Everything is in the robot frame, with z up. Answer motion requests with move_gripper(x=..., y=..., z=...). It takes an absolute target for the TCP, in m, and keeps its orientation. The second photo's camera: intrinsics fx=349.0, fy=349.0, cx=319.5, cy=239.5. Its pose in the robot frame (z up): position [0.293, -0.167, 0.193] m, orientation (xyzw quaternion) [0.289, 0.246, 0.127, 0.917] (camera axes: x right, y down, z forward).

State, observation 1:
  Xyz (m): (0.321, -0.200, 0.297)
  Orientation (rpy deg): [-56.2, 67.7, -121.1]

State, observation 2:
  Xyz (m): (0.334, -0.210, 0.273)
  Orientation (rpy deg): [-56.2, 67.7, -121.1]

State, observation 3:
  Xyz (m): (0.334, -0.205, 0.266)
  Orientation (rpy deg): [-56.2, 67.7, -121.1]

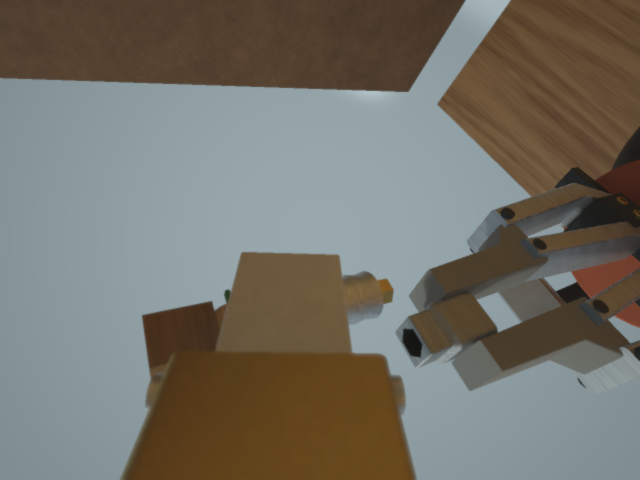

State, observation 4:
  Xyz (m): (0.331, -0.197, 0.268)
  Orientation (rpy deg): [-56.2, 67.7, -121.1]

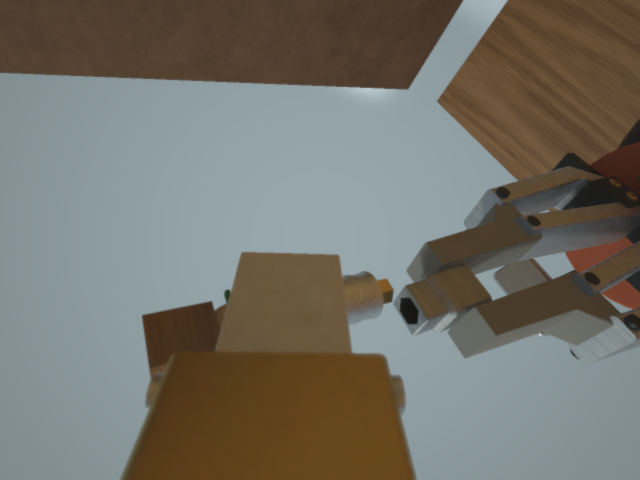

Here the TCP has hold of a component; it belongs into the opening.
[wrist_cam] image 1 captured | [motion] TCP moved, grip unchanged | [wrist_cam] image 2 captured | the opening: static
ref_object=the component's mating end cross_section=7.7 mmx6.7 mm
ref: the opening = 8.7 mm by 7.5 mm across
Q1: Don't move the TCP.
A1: move_gripper(x=0.331, y=-0.197, z=0.268)

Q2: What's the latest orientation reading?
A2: [-56.2, 67.7, -121.1]
